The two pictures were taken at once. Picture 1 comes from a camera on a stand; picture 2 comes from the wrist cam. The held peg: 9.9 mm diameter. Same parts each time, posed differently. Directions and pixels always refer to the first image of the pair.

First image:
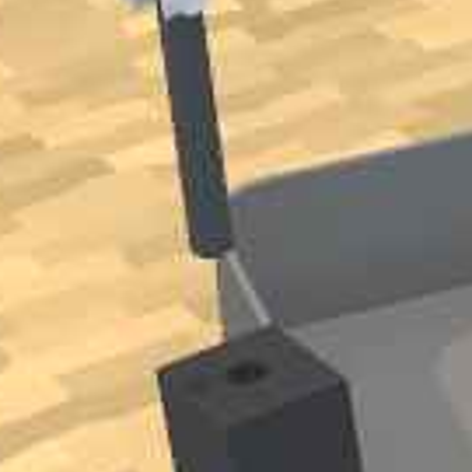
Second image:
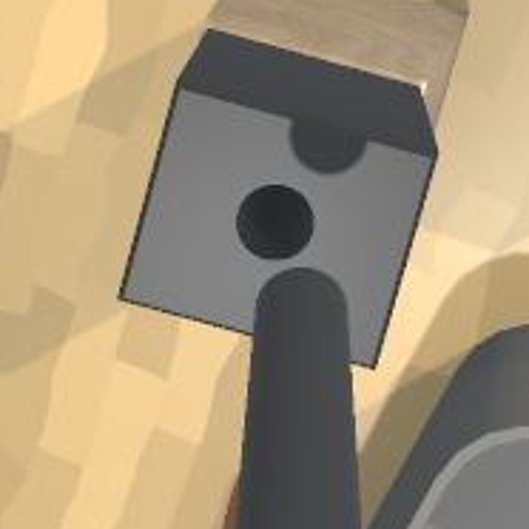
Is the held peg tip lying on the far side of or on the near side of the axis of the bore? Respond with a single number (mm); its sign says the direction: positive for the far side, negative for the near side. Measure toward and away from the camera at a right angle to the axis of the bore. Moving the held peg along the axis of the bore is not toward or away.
3
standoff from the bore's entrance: 29 mm

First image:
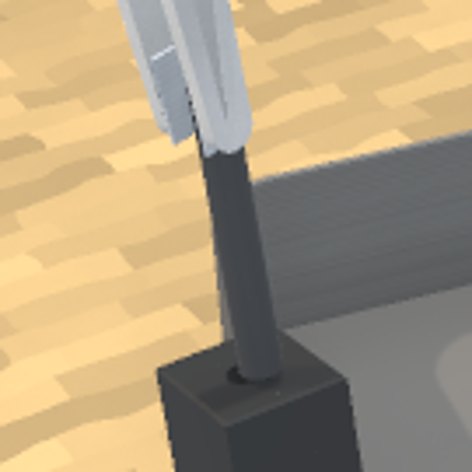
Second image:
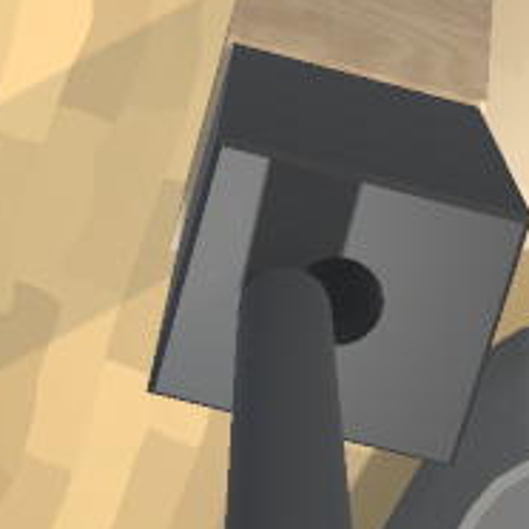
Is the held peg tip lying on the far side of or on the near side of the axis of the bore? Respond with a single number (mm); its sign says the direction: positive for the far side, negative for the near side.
-5
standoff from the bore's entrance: 2 mm

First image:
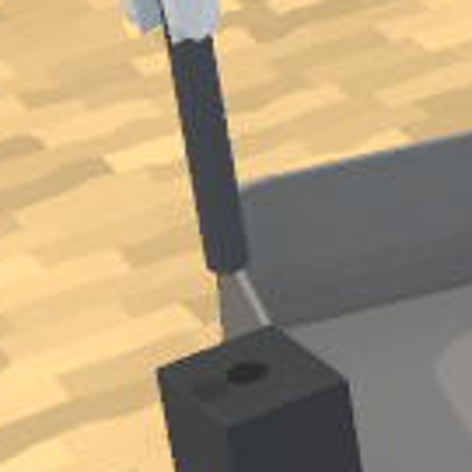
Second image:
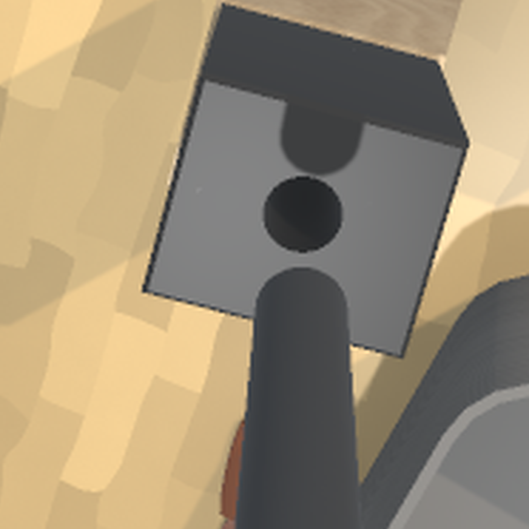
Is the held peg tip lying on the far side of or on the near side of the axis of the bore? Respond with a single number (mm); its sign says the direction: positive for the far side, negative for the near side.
0
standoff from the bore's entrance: 27 mm

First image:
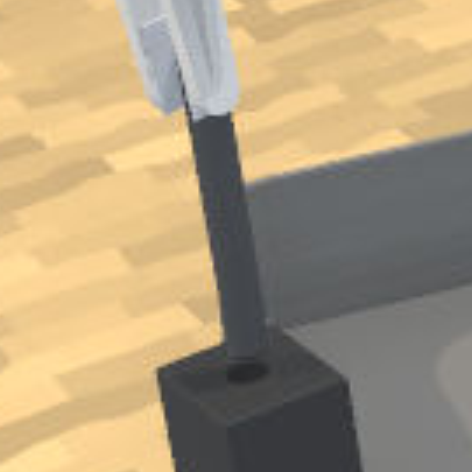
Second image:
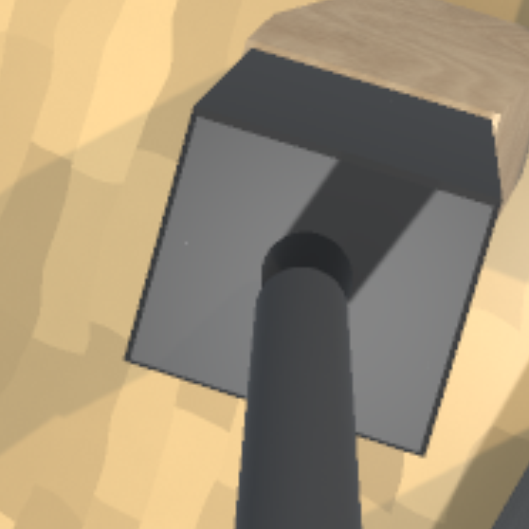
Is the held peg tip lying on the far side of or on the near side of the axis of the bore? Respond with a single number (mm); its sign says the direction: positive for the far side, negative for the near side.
1
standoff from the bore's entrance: 4 mm
